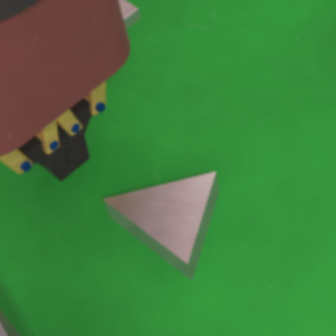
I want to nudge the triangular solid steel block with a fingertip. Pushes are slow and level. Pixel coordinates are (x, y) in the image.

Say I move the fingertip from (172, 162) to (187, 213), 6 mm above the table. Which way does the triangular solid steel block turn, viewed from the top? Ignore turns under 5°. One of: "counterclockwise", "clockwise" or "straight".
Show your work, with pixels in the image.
In the image, it goes mostly down.
The center of mass is at (171, 219).
The push's line passes right of the center of mass.
Pushing down, right of the center of mass, turns it clockwise.
Answer: clockwise
